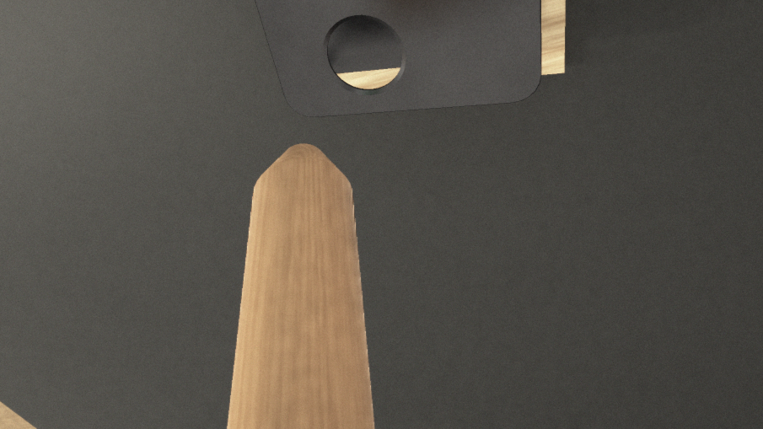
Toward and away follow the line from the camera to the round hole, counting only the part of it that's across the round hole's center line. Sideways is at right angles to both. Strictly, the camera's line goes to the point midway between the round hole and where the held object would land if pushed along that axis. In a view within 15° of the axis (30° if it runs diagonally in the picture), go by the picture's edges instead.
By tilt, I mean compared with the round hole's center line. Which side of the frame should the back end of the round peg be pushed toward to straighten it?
Left

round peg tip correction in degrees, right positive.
17

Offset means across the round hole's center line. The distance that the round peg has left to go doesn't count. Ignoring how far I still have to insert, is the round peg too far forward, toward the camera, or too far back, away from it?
It's too far back.

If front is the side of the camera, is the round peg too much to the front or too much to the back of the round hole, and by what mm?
Too much to the back, 4 mm.

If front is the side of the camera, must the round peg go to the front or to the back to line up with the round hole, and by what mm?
To the front, 4 mm.

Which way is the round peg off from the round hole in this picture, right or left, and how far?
Left, 2 mm

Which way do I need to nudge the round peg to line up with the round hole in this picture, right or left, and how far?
Right, 2 mm

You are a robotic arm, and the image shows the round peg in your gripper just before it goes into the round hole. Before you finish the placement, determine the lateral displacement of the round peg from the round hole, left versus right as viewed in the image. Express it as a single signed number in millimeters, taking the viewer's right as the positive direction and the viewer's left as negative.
-2 mm
